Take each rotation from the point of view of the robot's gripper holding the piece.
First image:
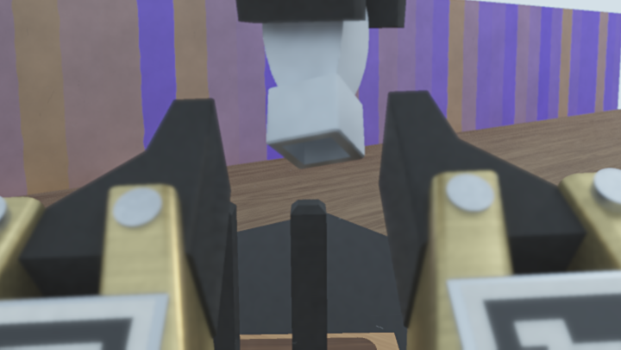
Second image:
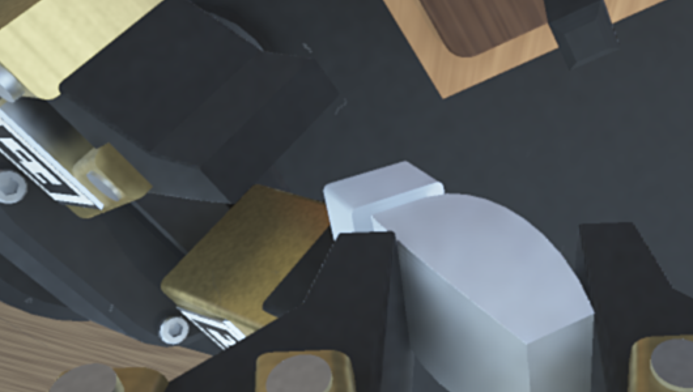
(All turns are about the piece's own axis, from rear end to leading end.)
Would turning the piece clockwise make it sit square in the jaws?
Yes

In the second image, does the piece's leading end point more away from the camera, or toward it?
Away
